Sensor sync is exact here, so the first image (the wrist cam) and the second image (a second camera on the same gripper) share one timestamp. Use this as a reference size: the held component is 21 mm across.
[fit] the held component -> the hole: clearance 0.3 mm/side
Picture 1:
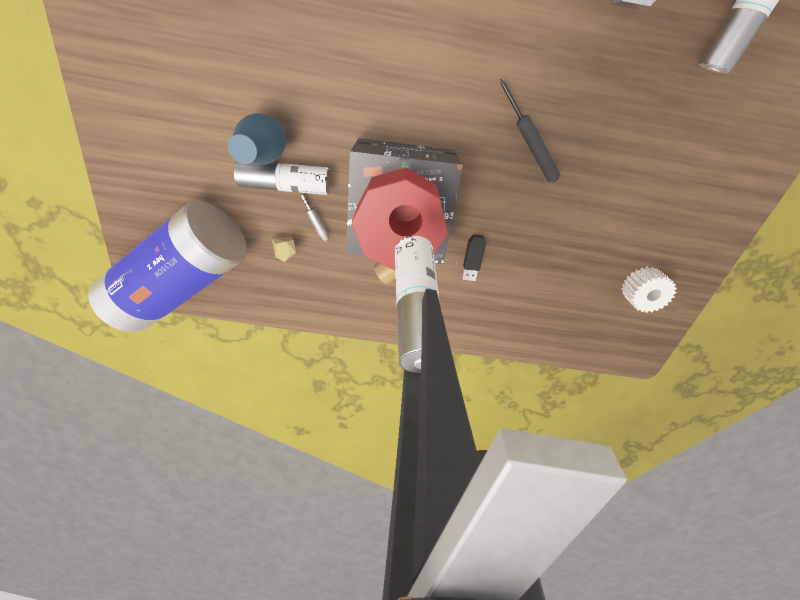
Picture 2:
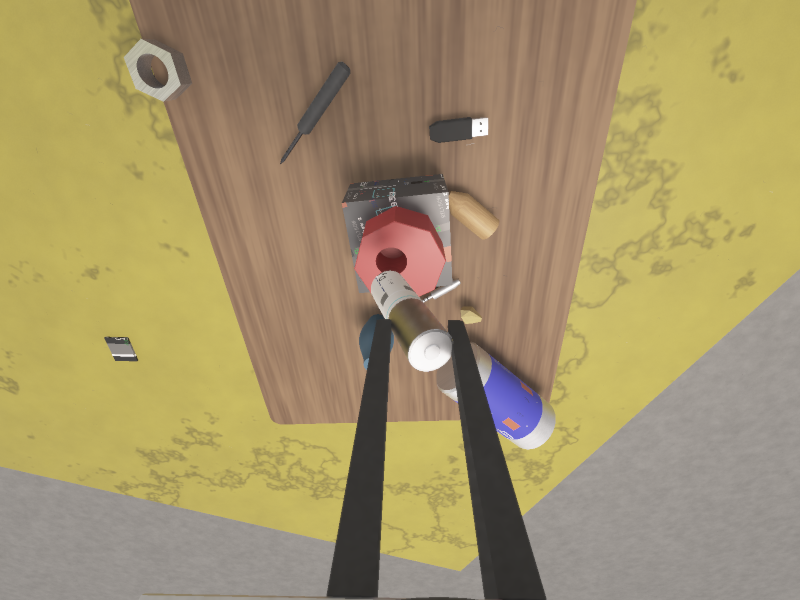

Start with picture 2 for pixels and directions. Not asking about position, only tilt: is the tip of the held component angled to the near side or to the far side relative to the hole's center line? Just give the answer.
Far side

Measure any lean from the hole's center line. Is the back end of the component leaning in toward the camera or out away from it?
toward

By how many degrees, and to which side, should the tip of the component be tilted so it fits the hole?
17° to the right

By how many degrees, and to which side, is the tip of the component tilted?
17° to the left

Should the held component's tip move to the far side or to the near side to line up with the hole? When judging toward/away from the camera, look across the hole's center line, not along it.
Far side

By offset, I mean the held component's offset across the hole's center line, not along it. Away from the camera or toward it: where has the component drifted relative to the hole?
Toward it

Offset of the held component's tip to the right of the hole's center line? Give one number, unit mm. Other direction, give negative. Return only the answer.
-0.9

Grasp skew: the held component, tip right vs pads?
No
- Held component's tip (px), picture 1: (413, 249)
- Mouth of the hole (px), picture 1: (405, 221)
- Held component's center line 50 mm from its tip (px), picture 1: (419, 324)
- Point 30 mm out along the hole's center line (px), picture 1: (405, 240)
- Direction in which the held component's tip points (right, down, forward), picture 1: [-0.03, -0.77, 0.64]
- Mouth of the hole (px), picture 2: (391, 261)
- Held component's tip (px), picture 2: (388, 287)
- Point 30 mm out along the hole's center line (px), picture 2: (389, 283)
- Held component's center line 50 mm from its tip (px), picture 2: (416, 328)
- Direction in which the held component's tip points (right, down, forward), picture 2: [-0.29, -0.40, 0.87]
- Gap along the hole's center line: 41.7 mm
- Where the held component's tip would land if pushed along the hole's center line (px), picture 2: (390, 255)
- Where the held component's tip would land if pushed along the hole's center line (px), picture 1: (412, 221)

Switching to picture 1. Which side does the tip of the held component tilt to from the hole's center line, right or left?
Left

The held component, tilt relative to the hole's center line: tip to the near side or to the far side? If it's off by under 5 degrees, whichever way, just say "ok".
Near side

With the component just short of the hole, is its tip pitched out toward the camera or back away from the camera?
Out toward the camera
